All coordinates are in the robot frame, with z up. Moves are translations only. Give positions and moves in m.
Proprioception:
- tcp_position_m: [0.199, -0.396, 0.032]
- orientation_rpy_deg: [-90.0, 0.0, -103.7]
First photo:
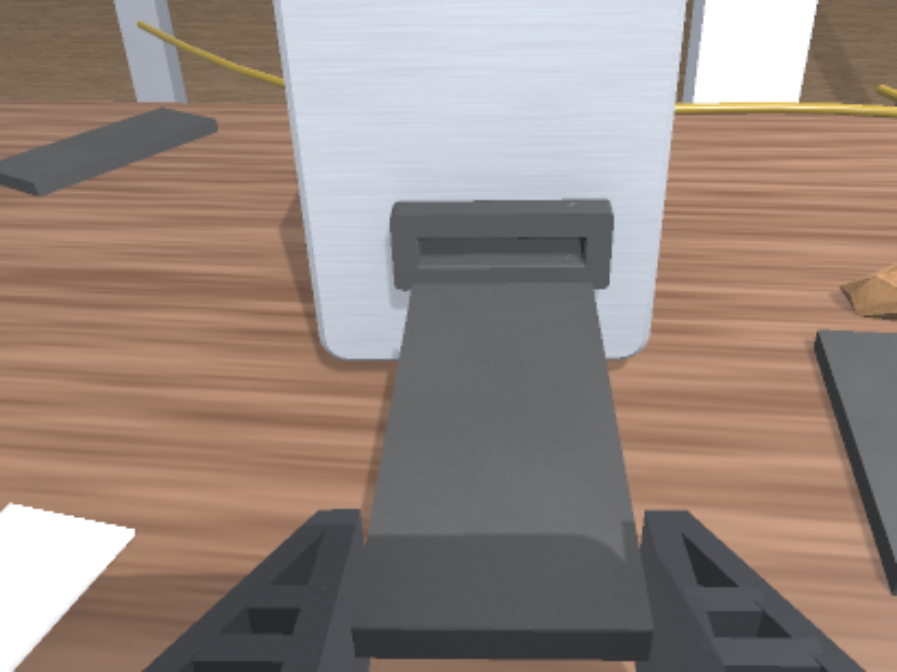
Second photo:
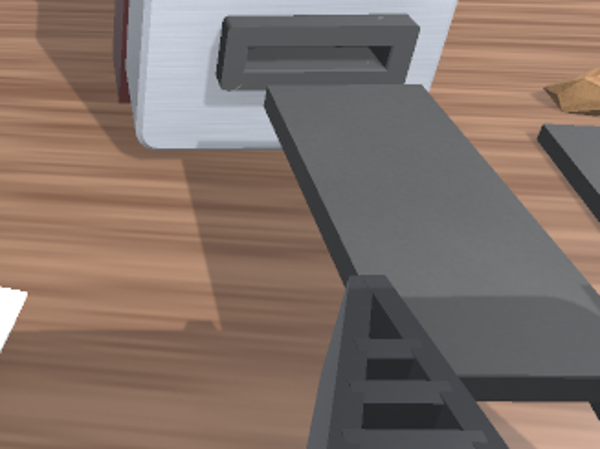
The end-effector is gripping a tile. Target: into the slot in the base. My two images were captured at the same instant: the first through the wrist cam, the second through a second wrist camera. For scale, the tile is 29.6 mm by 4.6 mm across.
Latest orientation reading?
[-90.0, 0.0, -103.7]
